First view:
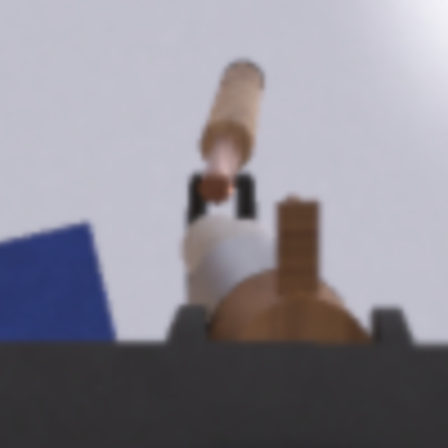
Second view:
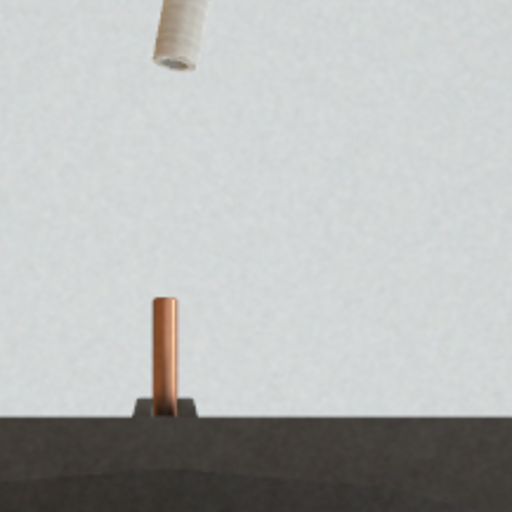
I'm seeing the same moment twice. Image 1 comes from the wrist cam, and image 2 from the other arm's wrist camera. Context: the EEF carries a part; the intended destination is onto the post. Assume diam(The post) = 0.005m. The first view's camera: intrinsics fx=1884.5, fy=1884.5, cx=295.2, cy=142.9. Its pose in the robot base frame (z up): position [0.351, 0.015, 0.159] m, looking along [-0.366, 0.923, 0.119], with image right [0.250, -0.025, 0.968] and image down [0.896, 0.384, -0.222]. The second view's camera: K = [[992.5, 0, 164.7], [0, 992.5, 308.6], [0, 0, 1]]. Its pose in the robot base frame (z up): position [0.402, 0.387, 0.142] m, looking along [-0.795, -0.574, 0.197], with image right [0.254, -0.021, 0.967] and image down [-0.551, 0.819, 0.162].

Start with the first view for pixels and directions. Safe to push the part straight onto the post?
Not yet. Tilt the part's back end 10° left, pivoting on its leading end. Shift the part 2 mm left. Then push it straight on.
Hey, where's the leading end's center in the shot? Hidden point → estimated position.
(216, 249)
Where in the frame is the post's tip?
(216, 189)
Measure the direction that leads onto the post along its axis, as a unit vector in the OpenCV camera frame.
[0.00, -0.14, 0.99]
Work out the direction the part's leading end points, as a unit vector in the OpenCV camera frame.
[-0.18, -0.15, 0.97]
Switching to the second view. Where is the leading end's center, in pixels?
(174, 64)
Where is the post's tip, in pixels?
(165, 297)
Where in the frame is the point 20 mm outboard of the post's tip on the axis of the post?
(165, 195)
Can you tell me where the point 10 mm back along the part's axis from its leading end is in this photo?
(183, 15)
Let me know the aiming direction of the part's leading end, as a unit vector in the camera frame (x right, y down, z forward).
[-0.18, 0.98, -0.07]
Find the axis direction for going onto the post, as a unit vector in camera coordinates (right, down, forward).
[0.00, 1.00, -0.08]
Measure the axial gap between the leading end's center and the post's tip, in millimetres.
46 mm
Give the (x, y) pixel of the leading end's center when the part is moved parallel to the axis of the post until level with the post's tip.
(174, 298)
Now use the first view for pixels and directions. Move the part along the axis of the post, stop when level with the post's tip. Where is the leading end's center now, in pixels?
(229, 188)
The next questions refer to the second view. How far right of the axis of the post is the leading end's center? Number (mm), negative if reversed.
2
